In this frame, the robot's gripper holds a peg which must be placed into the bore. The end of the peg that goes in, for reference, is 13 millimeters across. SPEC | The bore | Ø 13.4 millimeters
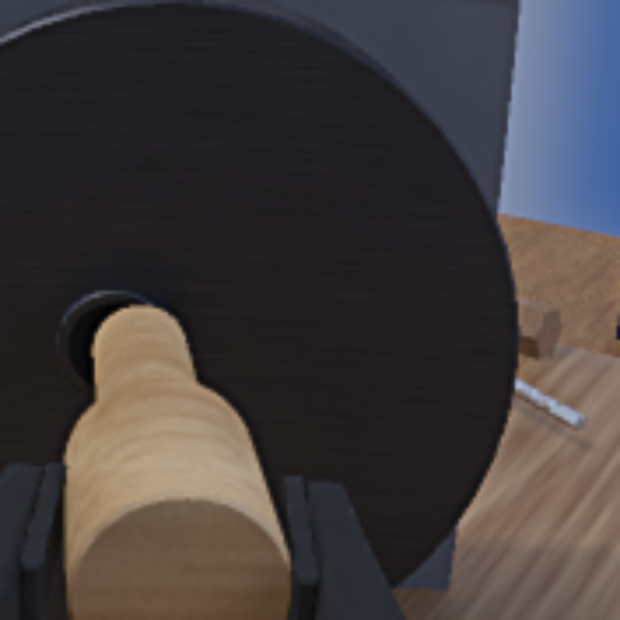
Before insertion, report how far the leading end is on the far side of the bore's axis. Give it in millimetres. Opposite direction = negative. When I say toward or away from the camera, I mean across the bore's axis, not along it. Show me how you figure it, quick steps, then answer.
Leading end at [139, 347], bore at [114, 348]
Gap along the axis ≈ 2.5 mm
Pushed straight in, it lands at [140, 342]
Its miss has a component of 10.5 px closer to the camera
Scale that way ≈ 6.68 px/mm
Offset = 10.5 / 6.68 = 1.6 mm
Answer: -1.6

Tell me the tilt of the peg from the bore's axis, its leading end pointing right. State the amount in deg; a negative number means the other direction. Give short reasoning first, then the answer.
Leading end at [139, 347]
50 mm back along its center line: [164, 497]
If it were straight, that would be at [117, 493]
The difference has a component of 47.3 px right
At about 9.38 px/mm, that's 47.3 / 9.38 = 5.0 mm
Its tail end leans asin(5.0 / 50) = 6° that way, so its leading end points left
Answer: -6
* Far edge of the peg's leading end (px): [133, 382]
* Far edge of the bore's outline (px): [107, 391]
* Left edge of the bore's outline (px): [68, 340]
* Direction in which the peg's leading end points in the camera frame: [-0.10, -0.45, 0.89]
